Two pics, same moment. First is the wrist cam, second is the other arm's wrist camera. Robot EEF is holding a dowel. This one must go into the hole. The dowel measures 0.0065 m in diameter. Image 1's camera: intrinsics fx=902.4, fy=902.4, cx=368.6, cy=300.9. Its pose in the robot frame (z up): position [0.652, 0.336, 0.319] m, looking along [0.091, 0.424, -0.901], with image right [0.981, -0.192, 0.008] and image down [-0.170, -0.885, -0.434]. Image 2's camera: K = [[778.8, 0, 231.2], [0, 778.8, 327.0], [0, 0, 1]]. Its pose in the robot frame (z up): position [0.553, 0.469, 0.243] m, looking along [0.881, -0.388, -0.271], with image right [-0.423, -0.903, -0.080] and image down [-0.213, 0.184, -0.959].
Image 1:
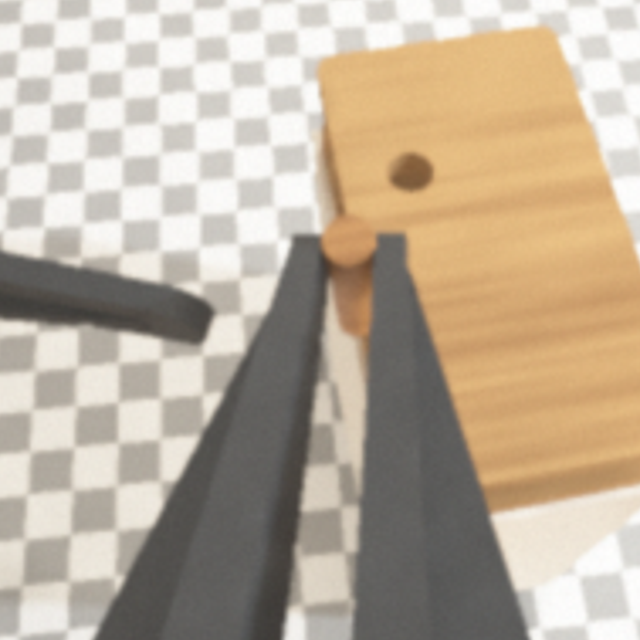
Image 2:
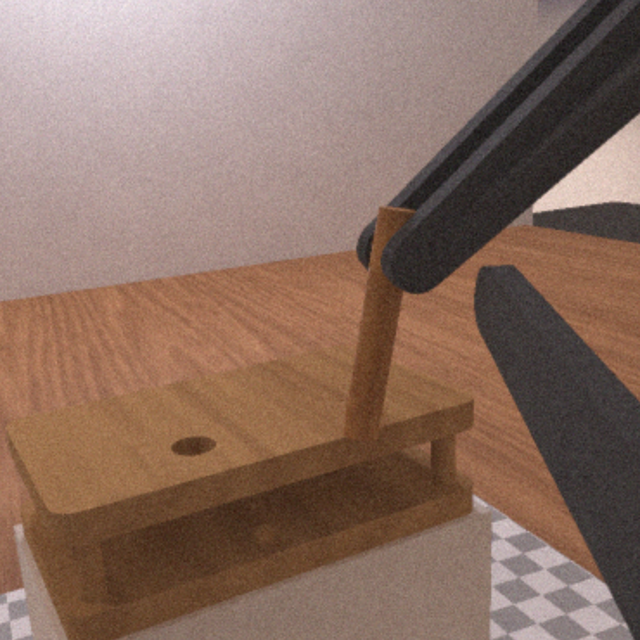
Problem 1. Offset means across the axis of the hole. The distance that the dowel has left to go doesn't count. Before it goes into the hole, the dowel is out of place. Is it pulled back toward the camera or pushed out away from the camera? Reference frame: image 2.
Pulled back

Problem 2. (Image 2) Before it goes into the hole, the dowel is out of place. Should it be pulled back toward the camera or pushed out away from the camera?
Pushed out

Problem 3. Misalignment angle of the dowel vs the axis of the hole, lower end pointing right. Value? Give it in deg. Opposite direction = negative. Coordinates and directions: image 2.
-11

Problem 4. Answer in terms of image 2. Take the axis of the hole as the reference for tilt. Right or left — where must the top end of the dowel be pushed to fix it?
It must be pushed to the left.

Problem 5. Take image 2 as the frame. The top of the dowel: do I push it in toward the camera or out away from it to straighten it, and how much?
In toward the camera, 2 degrees

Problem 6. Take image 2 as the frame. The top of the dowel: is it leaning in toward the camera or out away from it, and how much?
Out away from the camera, 2 degrees
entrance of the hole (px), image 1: [410, 172]
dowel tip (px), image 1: [356, 317]
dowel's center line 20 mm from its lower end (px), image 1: [353, 285]
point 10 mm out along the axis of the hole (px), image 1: [413, 138]
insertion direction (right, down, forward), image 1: [-0.01, 0.43, 0.90]
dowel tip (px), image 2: [360, 434]
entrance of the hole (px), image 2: [193, 445]
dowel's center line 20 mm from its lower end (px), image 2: [377, 328]
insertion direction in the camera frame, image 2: [0.08, 0.96, 0.27]
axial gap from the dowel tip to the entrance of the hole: 0.8 mm
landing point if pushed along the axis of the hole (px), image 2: [360, 438]
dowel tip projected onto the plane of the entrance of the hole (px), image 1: [356, 319]

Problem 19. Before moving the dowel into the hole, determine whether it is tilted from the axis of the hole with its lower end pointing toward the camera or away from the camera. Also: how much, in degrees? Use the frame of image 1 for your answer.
11° away

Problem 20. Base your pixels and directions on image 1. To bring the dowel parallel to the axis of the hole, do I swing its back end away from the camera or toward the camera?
away

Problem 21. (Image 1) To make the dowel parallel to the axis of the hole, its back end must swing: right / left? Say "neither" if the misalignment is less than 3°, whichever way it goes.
neither

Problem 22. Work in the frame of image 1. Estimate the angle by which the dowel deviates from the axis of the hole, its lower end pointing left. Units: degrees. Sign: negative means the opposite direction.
-1

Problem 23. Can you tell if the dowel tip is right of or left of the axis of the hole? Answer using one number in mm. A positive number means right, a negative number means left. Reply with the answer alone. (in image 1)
-8.0
